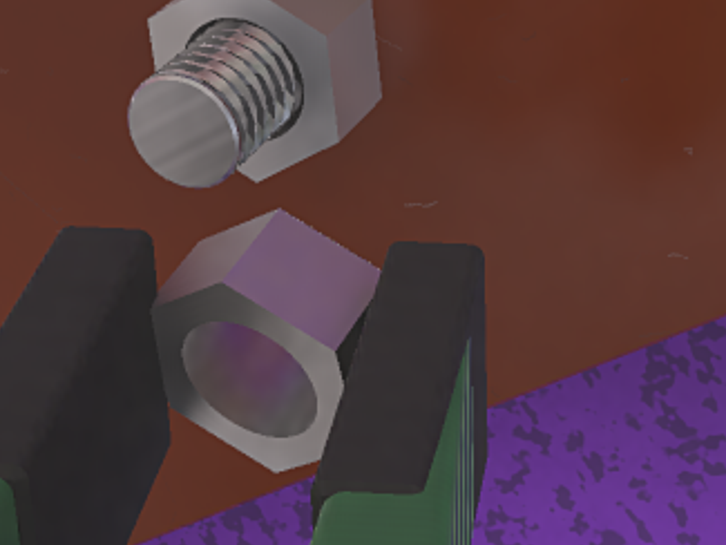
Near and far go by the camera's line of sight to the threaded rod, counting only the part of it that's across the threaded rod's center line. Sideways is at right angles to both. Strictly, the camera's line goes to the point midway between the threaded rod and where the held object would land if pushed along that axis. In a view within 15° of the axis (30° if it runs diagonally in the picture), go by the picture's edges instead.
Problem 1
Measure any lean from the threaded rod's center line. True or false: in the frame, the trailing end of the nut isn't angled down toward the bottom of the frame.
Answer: False

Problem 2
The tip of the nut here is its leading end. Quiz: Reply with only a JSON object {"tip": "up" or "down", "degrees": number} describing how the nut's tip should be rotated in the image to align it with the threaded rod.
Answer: {"tip": "down", "degrees": 5}

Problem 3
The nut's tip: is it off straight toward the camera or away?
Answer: Toward, by 10°.

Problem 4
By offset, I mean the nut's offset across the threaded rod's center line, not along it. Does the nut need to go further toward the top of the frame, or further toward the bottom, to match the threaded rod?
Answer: Further toward the top

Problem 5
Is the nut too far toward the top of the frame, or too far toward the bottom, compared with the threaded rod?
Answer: Too far toward the bottom
